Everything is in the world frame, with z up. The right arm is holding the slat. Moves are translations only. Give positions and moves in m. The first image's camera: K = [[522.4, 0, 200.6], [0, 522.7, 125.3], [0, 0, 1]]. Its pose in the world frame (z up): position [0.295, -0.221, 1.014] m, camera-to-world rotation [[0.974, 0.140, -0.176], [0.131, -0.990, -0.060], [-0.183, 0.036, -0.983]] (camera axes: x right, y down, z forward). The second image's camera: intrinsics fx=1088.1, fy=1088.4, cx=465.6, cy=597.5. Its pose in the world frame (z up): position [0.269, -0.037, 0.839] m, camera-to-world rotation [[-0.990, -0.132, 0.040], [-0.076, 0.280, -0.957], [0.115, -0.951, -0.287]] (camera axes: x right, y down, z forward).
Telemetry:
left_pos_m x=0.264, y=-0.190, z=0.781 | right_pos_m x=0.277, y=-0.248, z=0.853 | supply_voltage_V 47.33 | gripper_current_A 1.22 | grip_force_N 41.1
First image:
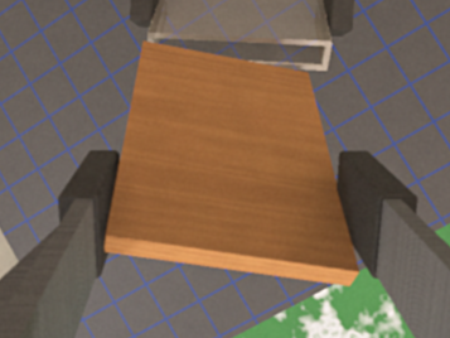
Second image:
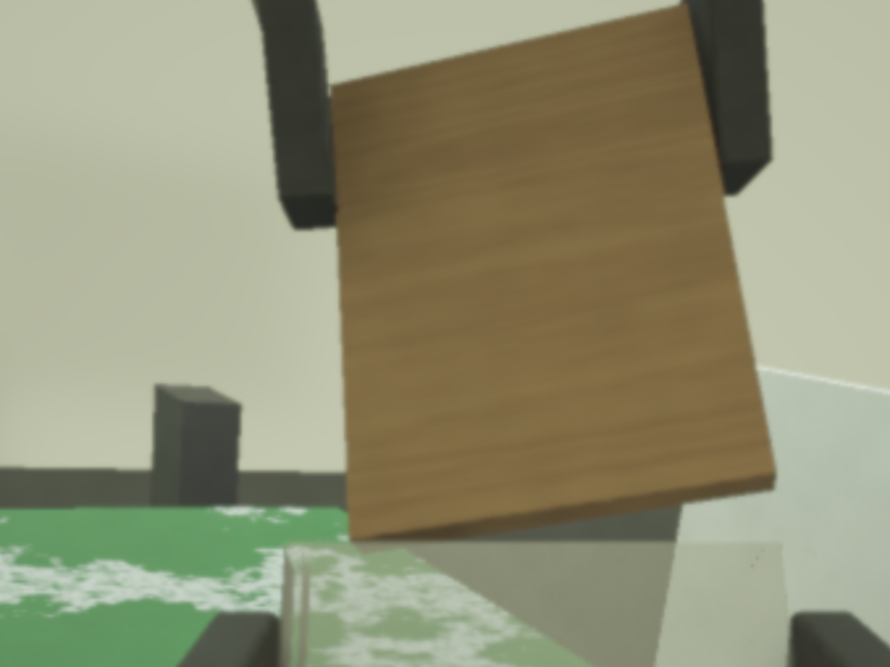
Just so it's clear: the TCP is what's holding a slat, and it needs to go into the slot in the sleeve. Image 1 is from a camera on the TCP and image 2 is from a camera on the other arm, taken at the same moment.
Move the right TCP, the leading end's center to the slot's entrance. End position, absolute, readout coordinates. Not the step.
x=0.281, y=-0.242, z=0.847
